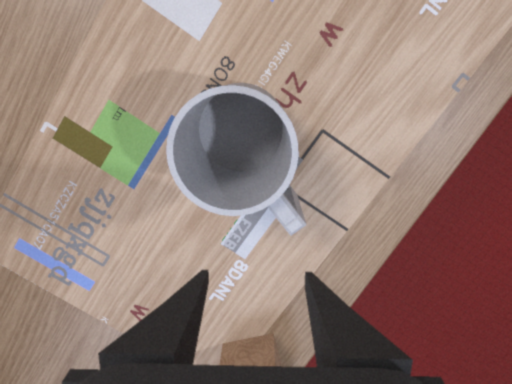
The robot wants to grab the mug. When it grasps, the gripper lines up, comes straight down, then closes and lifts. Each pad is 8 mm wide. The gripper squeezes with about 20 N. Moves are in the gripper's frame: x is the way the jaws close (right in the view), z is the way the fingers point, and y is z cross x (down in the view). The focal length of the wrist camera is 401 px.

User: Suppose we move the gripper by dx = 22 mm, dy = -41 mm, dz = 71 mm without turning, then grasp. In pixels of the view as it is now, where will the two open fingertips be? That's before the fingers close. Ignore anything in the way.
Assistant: (258, 158) and (331, 160)

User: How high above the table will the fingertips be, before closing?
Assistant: 80 mm

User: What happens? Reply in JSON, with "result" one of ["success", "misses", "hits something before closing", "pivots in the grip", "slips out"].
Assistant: {"result": "success"}

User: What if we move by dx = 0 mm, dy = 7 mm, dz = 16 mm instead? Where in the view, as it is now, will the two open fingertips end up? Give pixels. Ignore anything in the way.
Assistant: (213, 274) and (300, 275)

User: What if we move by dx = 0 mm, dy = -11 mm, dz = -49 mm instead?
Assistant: (190, 317) and (321, 319)

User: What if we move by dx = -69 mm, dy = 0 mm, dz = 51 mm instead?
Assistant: (100, 232) and (176, 233)

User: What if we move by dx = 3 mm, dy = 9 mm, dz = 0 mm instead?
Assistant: (216, 294) and (311, 296)
